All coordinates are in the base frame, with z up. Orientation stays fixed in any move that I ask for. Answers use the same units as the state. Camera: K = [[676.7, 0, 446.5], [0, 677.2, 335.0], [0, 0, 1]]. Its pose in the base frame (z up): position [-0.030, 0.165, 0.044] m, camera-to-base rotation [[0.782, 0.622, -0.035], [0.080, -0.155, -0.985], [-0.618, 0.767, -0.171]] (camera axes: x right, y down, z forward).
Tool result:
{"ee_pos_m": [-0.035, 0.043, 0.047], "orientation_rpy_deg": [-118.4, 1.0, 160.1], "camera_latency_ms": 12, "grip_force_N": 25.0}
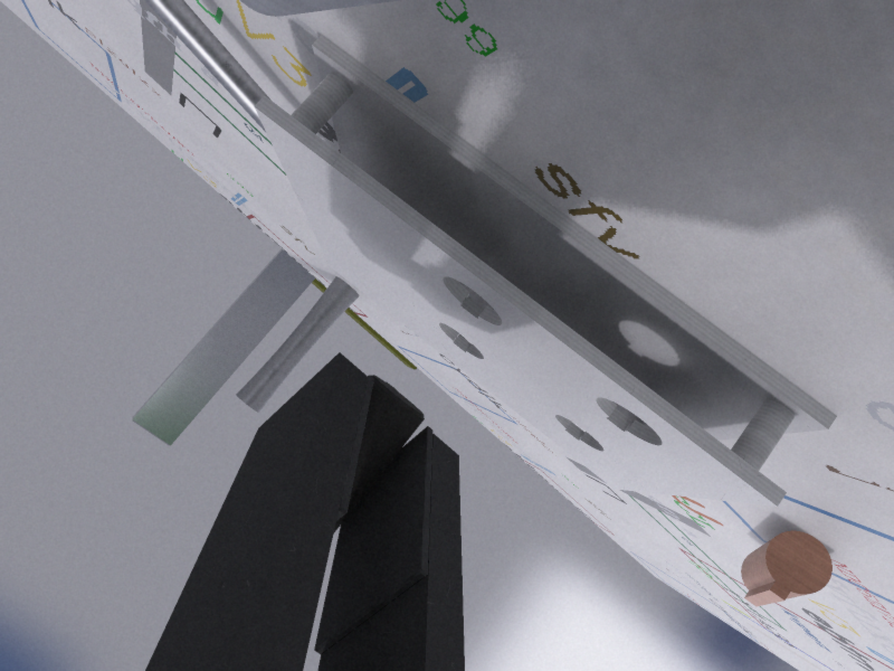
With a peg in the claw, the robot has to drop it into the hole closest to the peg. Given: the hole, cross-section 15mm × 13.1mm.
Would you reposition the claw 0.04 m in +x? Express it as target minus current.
[0.040, 0.000, 0.000]
